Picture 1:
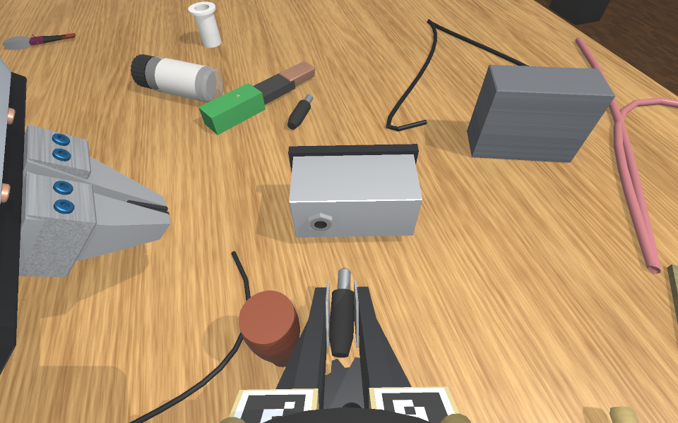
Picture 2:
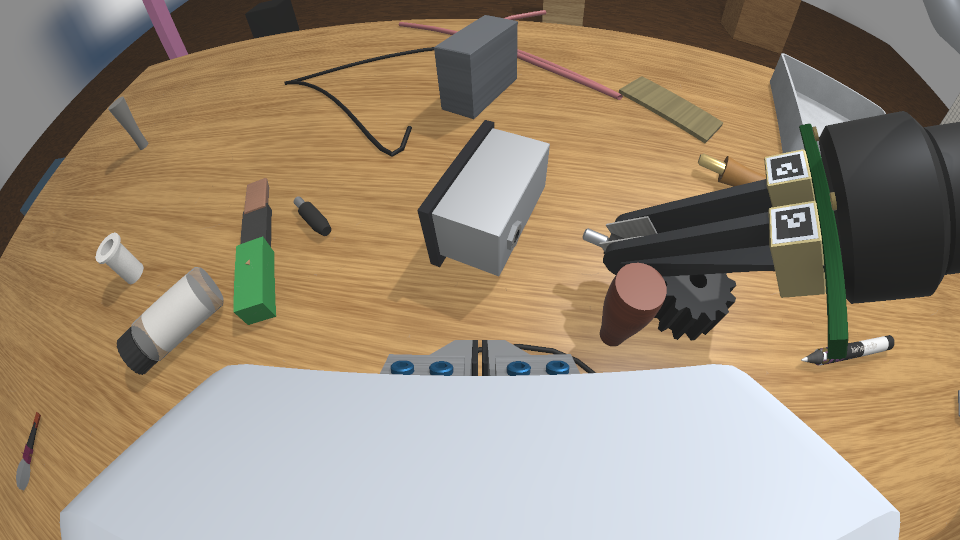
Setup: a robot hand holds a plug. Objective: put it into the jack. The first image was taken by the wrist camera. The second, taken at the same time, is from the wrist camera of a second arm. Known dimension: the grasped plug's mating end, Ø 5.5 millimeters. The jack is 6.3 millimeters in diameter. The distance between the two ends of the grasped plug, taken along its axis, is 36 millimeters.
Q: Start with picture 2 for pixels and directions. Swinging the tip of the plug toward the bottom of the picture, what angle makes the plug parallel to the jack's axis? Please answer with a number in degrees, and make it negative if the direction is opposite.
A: 3
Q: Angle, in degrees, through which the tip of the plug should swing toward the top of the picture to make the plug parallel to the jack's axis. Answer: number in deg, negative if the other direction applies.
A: -3
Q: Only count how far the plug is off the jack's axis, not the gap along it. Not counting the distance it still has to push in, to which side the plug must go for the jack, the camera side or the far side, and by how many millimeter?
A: To the camera side, 4.3 mm.
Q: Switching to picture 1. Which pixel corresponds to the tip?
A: (344, 270)
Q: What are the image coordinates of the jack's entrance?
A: (320, 224)
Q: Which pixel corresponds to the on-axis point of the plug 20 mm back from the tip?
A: (342, 314)
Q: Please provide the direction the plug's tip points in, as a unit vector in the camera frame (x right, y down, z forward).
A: [0.06, -0.79, 0.61]
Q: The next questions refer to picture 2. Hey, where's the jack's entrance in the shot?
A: (516, 236)
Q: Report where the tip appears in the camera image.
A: (584, 233)
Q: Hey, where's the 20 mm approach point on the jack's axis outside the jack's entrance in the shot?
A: (560, 251)
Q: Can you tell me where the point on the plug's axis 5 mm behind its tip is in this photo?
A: (594, 237)
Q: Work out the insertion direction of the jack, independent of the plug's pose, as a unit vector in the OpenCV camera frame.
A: [-0.90, -0.34, 0.26]
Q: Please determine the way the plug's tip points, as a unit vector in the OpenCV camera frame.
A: [-0.87, -0.39, 0.28]
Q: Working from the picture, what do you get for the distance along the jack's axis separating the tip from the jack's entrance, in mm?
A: 26.9
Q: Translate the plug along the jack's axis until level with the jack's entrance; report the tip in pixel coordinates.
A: (526, 213)
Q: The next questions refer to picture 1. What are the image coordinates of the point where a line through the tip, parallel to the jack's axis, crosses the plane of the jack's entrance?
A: (343, 220)
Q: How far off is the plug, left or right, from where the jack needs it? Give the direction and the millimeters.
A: 11.1 mm right
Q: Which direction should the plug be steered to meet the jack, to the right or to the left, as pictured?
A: It should be steered to the left.
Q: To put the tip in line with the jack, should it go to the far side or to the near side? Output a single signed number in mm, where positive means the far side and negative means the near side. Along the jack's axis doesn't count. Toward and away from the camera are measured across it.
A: 3.4
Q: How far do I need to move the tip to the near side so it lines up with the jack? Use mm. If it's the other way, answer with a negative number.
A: -3.4
